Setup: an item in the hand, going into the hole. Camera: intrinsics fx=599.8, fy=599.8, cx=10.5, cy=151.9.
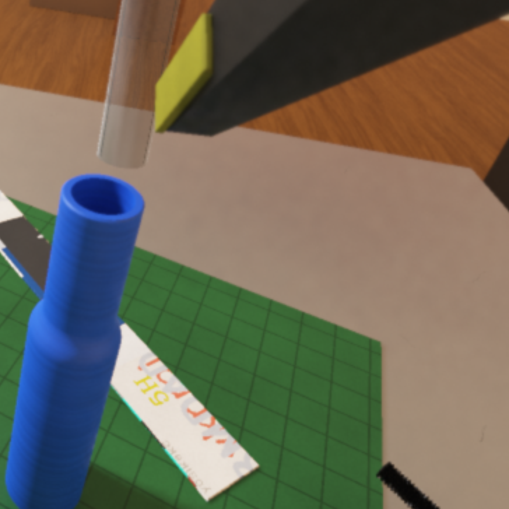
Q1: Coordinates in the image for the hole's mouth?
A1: [103, 195]
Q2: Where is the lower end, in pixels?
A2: [122, 157]
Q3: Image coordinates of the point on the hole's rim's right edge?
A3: [135, 202]
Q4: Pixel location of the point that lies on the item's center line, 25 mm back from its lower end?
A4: [146, 25]
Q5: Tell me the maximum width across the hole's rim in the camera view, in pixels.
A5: 66 px
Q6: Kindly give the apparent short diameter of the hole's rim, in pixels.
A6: 35 px
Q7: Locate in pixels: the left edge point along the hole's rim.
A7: [71, 188]
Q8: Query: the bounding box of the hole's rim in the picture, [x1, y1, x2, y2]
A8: [70, 177, 135, 215]
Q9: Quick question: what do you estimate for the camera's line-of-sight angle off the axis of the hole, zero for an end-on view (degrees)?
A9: 57 degrees
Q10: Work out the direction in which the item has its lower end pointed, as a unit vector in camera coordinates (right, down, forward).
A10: [-0.09, 0.91, 0.41]
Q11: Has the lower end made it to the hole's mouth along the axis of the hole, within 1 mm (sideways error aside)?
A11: No
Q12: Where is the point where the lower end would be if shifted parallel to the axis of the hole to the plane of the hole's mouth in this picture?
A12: [112, 201]
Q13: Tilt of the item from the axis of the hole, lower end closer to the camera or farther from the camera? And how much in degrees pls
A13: Closer, 6 degrees
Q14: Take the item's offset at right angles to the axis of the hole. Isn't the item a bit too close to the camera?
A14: Yes
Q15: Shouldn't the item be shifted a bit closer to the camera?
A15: No
